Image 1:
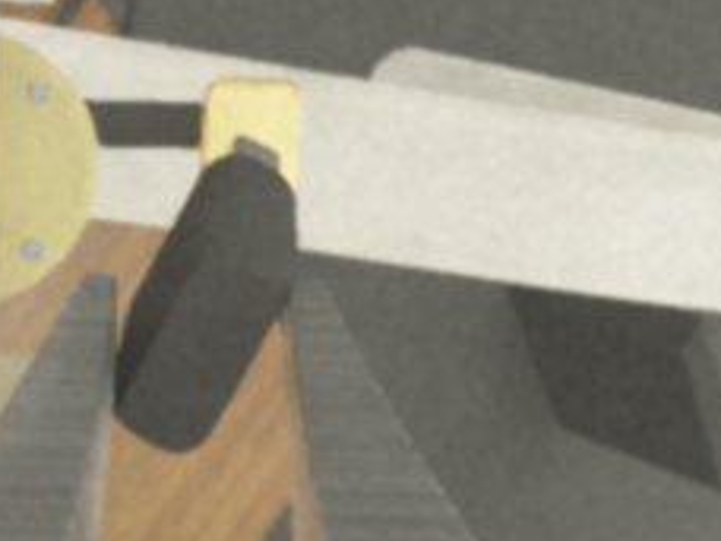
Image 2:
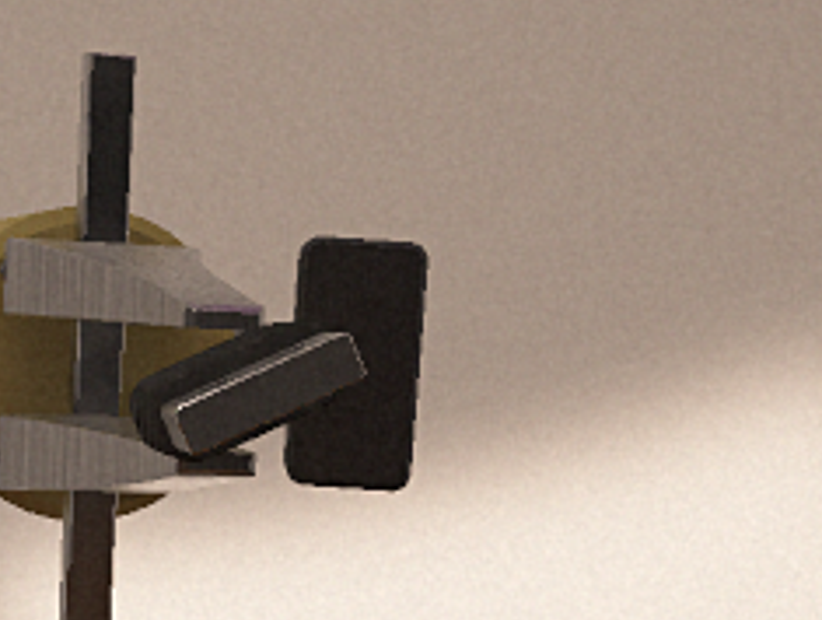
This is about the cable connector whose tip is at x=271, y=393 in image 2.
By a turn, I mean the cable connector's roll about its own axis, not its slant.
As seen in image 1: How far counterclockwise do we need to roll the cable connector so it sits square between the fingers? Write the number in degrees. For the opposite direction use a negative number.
26

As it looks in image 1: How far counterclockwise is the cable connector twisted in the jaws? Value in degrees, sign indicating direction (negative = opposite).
-26

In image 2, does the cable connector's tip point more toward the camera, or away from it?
toward
